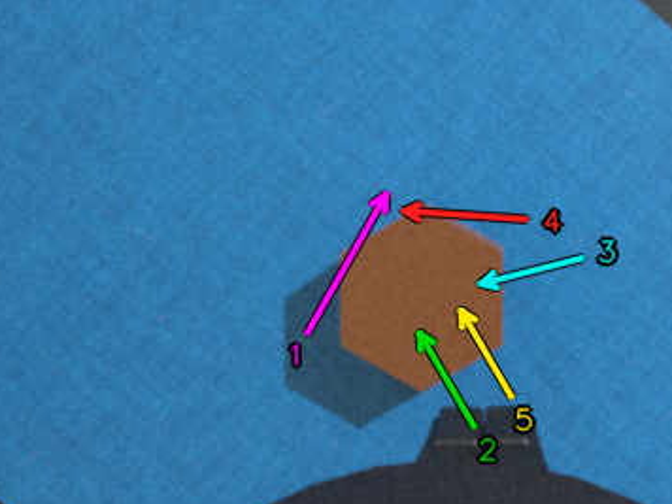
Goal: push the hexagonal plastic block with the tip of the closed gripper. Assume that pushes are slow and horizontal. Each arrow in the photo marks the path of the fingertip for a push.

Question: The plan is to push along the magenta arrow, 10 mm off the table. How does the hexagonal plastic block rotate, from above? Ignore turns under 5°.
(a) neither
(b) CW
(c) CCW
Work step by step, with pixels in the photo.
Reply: The push goes from [307, 332] to [386, 194].
In the photo, it goes mostly up.
The center of mass is at [425, 293].
The push's line passes left of the center of mass.
Pushing up, left of the center of mass, turns it clockwise.
Answer: b
